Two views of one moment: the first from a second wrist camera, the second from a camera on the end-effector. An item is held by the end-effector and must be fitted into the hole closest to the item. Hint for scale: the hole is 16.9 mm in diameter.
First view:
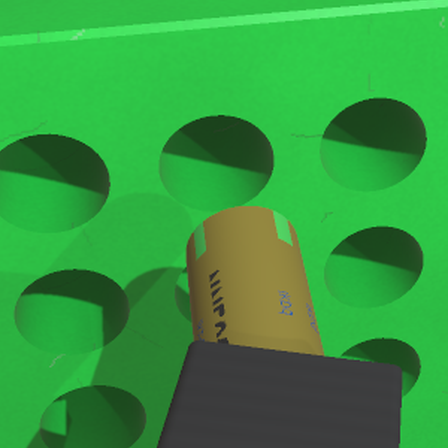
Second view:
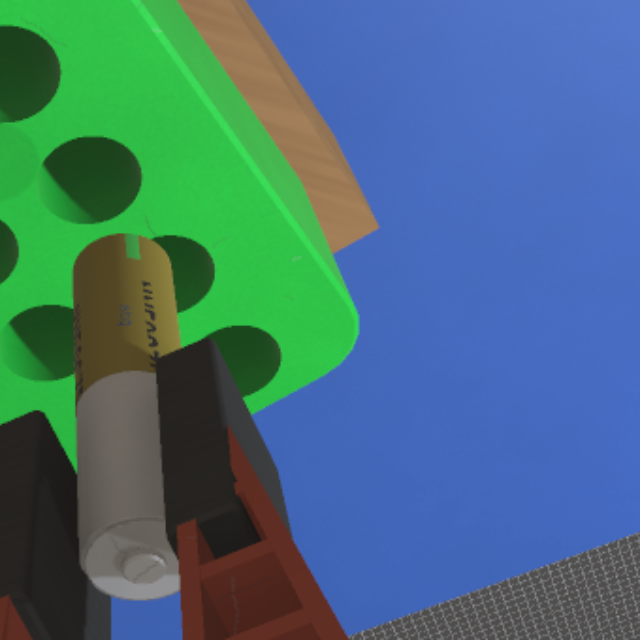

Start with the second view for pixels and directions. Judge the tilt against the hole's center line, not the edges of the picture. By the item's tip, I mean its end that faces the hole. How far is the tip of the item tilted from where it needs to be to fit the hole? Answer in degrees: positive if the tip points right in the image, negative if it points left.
+4°
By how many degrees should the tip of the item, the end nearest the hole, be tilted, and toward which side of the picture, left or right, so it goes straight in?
4° to the left
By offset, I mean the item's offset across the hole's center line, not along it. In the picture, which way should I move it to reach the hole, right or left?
left
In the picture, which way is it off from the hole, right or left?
right
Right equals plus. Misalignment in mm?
2.4 mm
